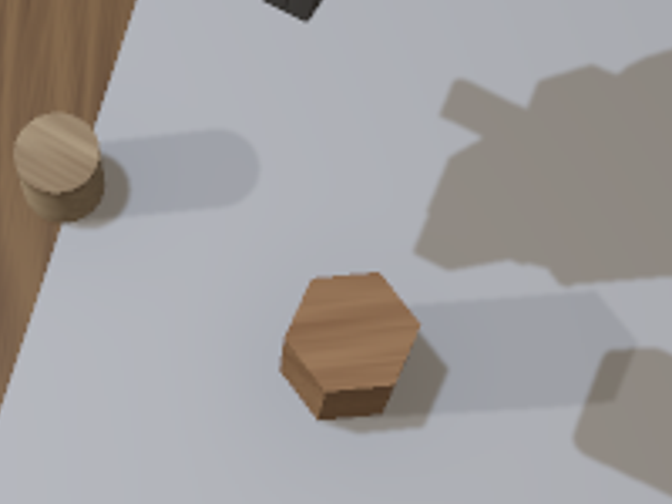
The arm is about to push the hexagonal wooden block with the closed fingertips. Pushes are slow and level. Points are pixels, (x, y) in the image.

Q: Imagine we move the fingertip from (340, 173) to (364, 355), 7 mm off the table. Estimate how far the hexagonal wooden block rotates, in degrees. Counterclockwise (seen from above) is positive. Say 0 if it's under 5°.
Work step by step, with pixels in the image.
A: In the image, it goes mostly down.
The center of mass is at (347, 348). Projected to the push's height, it's at (345, 358).
The push's line passes right of the center of mass.
Pushing down, right of the center of mass, turns it clockwise.
Answer: -35
